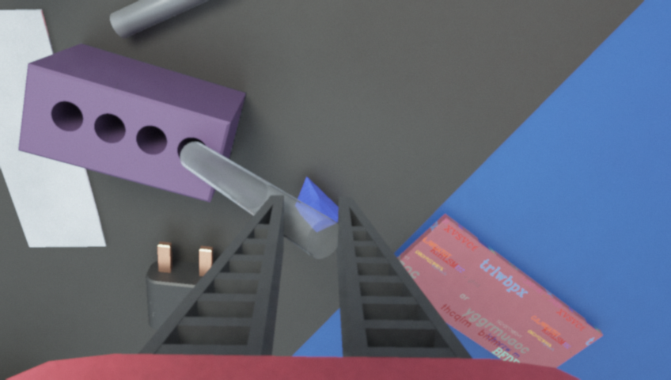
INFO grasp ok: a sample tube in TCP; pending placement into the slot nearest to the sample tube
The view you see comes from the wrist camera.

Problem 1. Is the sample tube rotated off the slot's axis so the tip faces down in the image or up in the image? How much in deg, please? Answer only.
1° down
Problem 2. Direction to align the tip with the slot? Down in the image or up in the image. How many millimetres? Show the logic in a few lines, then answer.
Tip at [193, 155], slot at [192, 151]
Gap along the axis ≈ 5.1 mm
Pushed straight in, it lands at [195, 151]
Its miss has a component of 0.4 px up in the image
Scale that way ≈ 2.4 px/mm
Offset = 0.4 / 2.4 = 0.2 mm
=> 0.2 mm down
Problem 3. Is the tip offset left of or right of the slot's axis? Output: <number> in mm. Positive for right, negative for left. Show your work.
Tip at [193, 155], slot at [192, 151]
Gap along the axis ≈ 5.1 mm
Pushed straight in, it lands at [195, 151]
Its miss has a component of 3.3 px right
Scale that way ≈ 2.53 px/mm
Offset = 3.3 / 2.53 = 1.3 mm
=> 1.3
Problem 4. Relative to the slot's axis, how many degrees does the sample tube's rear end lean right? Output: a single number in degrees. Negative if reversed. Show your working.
Tip at [193, 155]
50 mm back along its center line: [253, 194]
If it were straight, that would be at [160, 208]
The difference has a component of 88.9 px right
At about 3.2 px/mm, that's 88.9 / 3.2 = 27.8 mm
Its rear end leans asin(27.8 / 50) = 34° that way, so its tip points left
=> 34
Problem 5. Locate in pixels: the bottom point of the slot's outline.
[194, 166]
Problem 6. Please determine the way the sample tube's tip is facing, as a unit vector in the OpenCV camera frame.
[-0.58, -0.29, 0.76]
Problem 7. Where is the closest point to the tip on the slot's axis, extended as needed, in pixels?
[189, 155]
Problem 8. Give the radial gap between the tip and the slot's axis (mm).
1.3
